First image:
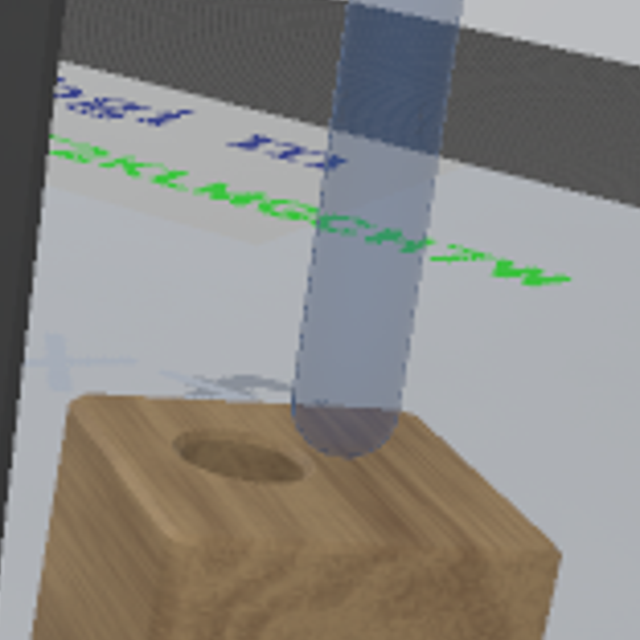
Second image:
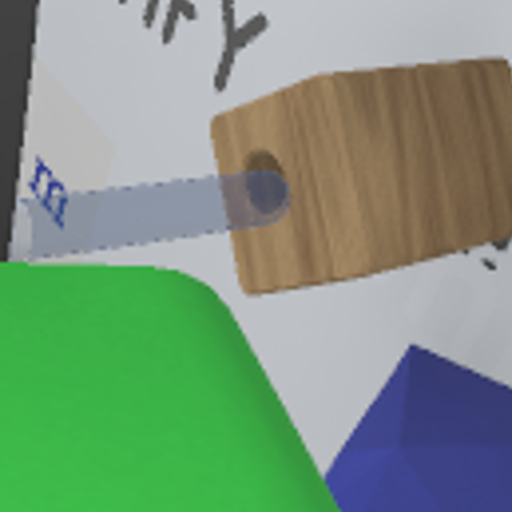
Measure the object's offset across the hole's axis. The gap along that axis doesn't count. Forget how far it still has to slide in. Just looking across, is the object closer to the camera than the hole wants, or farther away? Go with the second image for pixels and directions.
closer
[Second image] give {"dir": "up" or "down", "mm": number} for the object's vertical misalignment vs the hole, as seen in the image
{"dir": "down", "mm": 2}
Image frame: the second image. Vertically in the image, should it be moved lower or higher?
Higher
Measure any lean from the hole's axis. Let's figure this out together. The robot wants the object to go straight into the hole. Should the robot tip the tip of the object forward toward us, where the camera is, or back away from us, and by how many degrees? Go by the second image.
Back away from us, 2 degrees.
